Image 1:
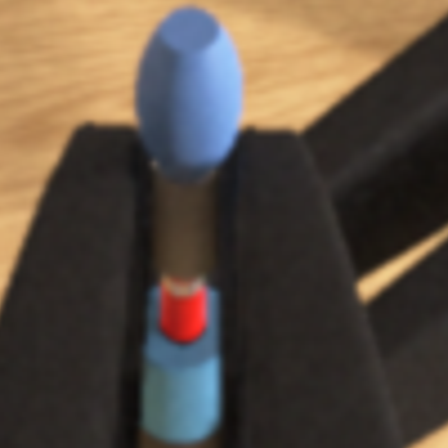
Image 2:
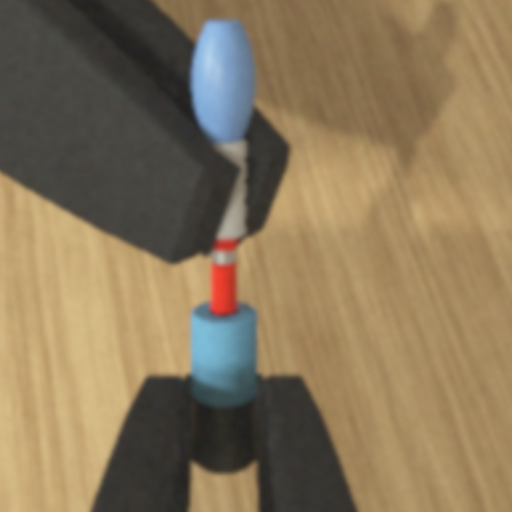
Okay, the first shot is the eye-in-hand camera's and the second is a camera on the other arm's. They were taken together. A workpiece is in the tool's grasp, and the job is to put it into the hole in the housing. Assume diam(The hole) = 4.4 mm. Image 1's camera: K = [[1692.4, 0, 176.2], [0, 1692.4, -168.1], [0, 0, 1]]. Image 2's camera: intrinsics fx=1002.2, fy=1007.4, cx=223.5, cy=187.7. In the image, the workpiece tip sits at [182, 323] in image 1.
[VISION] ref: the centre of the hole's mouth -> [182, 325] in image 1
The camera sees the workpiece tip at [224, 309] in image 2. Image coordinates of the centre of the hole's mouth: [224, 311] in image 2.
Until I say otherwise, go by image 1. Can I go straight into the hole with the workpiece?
Yes. It's lined up and straight, so push it straight in.
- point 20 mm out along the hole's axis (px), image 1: [185, 197]
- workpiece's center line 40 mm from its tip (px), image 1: [189, 40]
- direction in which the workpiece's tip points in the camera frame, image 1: [-0.01, 0.74, 0.67]
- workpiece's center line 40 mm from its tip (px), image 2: [224, 31]
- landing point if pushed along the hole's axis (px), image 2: [224, 311]
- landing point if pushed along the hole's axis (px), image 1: [182, 325]
